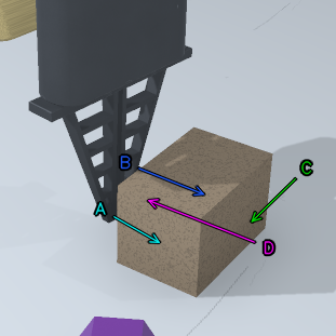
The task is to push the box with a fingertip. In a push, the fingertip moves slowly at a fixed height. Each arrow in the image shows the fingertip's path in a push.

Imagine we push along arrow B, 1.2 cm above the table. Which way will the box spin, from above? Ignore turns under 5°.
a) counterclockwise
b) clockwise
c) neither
b
